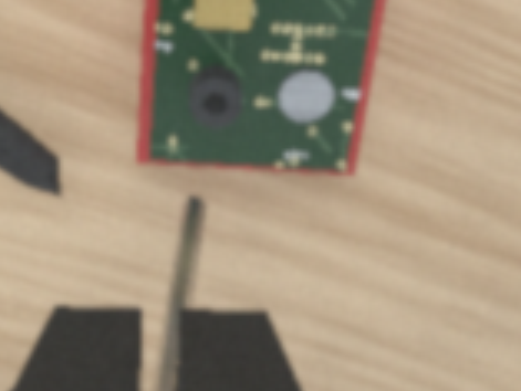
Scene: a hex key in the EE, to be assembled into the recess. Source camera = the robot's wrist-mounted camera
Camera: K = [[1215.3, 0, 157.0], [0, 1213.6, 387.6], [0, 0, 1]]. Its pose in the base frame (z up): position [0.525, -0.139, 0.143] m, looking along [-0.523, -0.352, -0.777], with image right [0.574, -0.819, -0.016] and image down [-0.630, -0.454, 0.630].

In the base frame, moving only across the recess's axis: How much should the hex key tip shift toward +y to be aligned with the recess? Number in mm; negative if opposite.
2.7
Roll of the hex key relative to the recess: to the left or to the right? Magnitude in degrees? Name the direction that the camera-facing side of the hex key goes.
Can't tell exactly from this view: somewhere between 34 degrees left and 2 degrees right. I'd look again from closer, or from another side.
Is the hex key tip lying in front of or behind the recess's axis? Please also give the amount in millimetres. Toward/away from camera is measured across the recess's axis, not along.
8.5 mm behind
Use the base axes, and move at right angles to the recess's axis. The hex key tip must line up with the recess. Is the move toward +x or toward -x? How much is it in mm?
8.6 mm +x
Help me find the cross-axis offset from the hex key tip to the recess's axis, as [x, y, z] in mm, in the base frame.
[8.6, 2.7, 0.0]
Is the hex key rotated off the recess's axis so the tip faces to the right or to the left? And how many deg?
5 degrees right
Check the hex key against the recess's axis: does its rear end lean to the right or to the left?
left
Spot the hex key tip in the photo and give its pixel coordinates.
(195, 204)
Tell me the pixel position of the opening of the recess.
(215, 104)
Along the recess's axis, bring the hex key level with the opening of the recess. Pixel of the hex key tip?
(194, 160)
